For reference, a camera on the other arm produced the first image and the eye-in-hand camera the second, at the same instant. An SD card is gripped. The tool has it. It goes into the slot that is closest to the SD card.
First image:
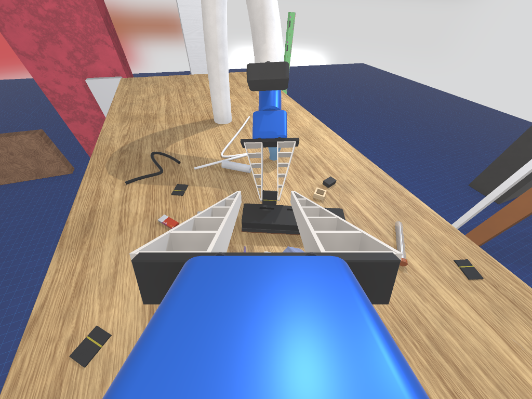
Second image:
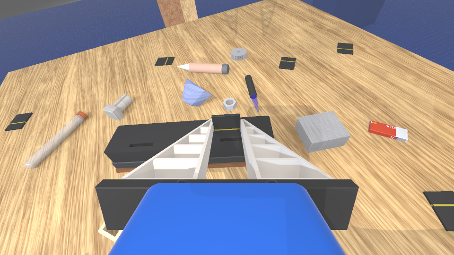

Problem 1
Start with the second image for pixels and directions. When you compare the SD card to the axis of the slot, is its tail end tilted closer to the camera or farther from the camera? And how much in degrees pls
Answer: Closer, 8 degrees
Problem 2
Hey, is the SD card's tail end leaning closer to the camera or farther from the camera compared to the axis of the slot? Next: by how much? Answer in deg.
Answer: Closer, 8 degrees
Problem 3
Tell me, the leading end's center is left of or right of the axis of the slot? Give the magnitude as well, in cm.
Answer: Left, 0.38 cm
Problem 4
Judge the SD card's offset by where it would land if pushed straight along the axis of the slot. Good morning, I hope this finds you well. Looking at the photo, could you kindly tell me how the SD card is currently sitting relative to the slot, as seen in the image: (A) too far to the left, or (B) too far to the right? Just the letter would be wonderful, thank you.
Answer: A
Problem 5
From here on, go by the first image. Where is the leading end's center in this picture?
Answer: (269, 205)
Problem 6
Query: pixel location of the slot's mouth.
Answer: (266, 208)
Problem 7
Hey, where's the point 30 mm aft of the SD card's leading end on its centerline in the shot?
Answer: (270, 191)
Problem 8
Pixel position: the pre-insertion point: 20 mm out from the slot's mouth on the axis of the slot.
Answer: (267, 201)
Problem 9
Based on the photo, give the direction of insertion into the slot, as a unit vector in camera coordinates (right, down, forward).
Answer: [-0.04, 0.63, 0.78]
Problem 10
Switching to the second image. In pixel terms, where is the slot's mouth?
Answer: (232, 139)
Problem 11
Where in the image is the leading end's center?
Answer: (228, 135)
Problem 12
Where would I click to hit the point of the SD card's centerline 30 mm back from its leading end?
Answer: (225, 116)
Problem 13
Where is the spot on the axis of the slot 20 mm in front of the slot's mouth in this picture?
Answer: (231, 125)
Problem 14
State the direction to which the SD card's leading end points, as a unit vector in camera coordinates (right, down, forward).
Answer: [0.08, 0.58, 0.81]
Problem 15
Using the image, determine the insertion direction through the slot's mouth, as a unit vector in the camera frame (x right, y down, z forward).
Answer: [0.10, 0.69, 0.72]
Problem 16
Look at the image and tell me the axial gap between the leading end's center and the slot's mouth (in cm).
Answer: 0.78 cm
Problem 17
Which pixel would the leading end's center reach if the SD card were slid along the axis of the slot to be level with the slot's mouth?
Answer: (229, 140)
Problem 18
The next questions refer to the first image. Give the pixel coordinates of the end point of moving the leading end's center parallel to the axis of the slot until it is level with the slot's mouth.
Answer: (269, 207)
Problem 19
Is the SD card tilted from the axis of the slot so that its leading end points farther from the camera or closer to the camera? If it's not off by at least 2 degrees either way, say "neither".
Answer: Closer
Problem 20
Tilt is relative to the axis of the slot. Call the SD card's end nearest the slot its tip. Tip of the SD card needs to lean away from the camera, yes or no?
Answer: Yes
